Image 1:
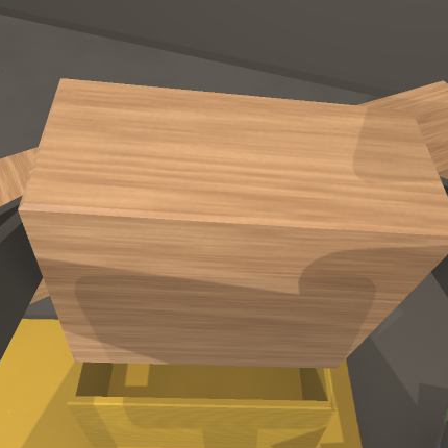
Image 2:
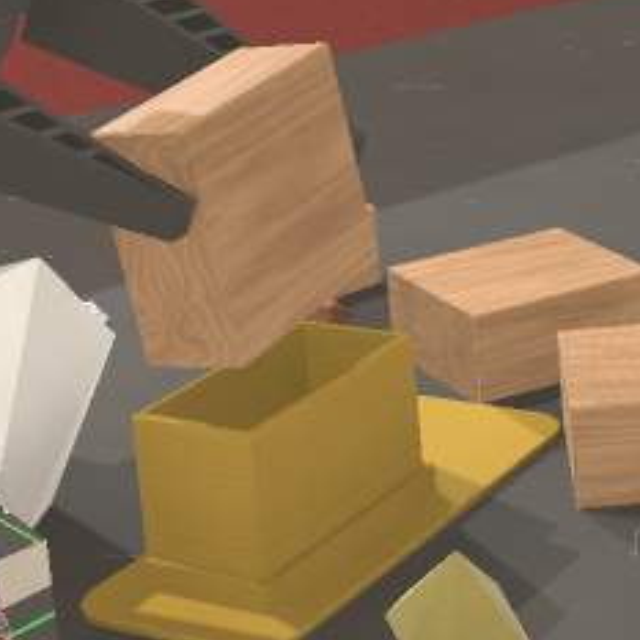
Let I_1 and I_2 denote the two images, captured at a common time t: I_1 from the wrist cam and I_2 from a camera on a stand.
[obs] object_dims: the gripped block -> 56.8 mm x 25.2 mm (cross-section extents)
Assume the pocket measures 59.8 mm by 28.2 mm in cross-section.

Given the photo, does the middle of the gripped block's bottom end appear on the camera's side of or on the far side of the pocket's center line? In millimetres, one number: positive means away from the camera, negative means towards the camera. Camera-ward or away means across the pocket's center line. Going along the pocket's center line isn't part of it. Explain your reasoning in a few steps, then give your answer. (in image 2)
Image 2: lower end at (268, 312), pocket at (277, 372)
Image 1: lower end at (209, 312), pocket at (204, 343)
Let g be the gap along the axis, d the offset away from image 2's camera, and s the offset to the right in image 2
s ≈ -0.6 mm
In image 2 it looks 13.6 mm out along the axis: 0.94 g + 0.34 d = 13.6
In image 1 it looks 1.4 mm across the axis (right is positive): -0.82 d - 0.57 s = 1.4
Solving: g = 14.9 mm, d = -1.3 mm
=> -1.3
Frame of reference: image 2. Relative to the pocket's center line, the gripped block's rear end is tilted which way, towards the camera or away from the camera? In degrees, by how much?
Towards, 2°
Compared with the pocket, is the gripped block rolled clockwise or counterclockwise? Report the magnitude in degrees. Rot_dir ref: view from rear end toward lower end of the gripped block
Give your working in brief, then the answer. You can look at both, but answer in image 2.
Across its lower end, its midline runs from (225, 311) to (312, 312)
Matched to the pocket, that would run from (226, 311) to (311, 313)
So it's rolled about 2° counterclockwise
=> Counterclockwise, 2°
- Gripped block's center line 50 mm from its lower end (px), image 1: (244, 167)
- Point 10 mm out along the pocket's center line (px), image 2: (273, 330)
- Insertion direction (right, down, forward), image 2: [0.07, 0.98, 0.18]
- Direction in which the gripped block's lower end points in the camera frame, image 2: [0.20, 0.95, 0.23]
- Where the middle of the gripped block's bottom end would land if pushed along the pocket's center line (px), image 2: (274, 374)
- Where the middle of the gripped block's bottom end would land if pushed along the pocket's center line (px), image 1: (209, 342)
